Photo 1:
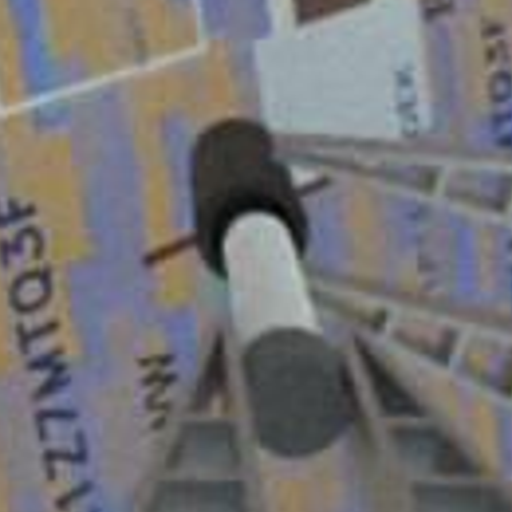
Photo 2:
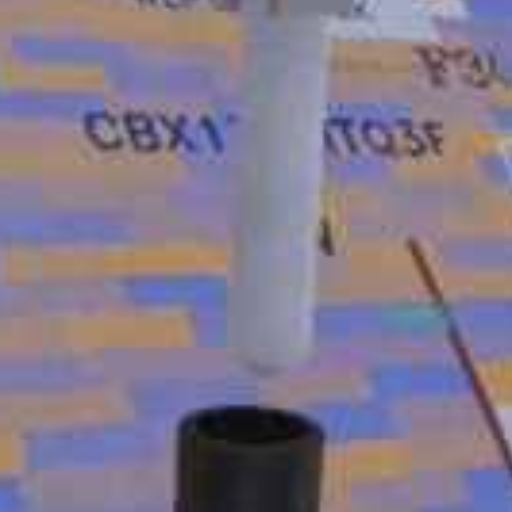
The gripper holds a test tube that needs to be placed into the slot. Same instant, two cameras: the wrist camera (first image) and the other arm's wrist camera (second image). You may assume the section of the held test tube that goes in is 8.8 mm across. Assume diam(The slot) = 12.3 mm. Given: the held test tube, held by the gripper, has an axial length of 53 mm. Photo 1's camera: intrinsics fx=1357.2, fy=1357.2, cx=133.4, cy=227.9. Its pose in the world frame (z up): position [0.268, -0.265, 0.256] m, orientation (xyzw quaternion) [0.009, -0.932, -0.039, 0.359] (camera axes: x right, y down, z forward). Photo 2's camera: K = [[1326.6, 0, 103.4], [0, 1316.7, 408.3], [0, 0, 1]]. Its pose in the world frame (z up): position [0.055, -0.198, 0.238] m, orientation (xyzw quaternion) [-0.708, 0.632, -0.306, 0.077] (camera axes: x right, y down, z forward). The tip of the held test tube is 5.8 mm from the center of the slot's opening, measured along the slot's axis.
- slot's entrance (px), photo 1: (252, 234)
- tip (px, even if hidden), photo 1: (255, 236)
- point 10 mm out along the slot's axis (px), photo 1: (257, 258)
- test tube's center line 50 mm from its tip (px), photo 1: (292, 397)
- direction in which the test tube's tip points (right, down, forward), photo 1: [0.01, -0.32, 0.95]
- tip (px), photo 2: (266, 373)
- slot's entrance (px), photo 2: (250, 426)
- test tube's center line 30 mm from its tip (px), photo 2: (281, 88)
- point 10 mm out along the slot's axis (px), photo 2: (255, 337)
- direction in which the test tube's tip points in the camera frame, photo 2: [-0.01, 0.95, 0.30]
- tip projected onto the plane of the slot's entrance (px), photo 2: (264, 424)
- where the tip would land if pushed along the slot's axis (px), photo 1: (252, 223)
